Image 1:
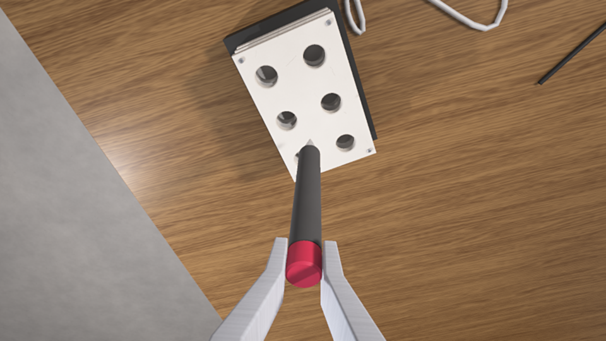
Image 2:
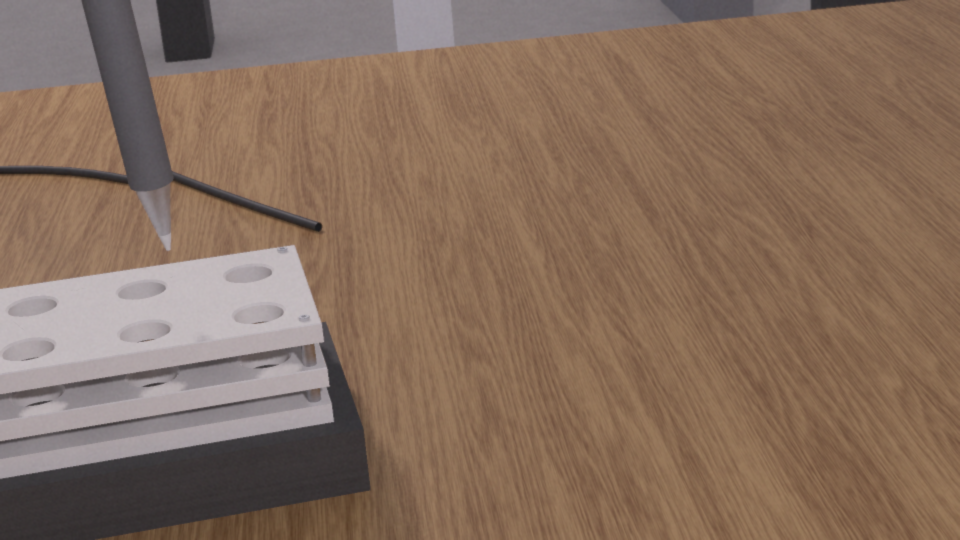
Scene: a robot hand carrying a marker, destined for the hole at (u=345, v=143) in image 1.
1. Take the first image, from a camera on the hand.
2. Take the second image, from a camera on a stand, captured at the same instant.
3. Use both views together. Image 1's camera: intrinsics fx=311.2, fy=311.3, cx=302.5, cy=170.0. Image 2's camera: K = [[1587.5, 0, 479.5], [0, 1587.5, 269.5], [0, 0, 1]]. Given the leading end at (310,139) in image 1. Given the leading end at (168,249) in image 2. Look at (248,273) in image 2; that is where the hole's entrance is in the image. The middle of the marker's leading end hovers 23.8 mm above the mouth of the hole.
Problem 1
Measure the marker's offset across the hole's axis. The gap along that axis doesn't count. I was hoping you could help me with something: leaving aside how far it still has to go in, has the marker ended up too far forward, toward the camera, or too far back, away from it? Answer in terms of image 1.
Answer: forward
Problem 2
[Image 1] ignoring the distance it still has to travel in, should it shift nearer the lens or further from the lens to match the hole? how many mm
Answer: further from the lens, 26.0 mm
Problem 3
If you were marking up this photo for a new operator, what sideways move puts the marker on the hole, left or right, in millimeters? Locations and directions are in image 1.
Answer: Right, 28.4 mm
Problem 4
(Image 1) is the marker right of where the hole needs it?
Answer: no
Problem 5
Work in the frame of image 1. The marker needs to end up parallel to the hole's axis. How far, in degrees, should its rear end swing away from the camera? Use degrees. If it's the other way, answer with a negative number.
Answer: 4
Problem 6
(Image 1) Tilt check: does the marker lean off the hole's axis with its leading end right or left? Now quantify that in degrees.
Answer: Right, 5°
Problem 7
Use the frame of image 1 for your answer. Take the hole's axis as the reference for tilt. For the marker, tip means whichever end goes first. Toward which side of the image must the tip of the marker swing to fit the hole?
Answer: Left
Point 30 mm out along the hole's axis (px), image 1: (352,160)
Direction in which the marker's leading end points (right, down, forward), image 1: [0.04, -0.49, 0.87]
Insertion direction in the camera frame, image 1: [-0.06, -0.53, 0.85]
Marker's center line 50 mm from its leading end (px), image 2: (136,122)
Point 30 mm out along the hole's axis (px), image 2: (238,200)
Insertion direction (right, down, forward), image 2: [0.08, 0.92, 0.37]
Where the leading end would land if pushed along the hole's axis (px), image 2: (178,309)
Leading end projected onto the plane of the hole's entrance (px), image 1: (308,127)
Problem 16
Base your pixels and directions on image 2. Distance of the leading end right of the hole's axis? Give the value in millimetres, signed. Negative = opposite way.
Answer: -28.0
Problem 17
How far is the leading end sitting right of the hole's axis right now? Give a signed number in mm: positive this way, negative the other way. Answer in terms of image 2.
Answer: -28.0
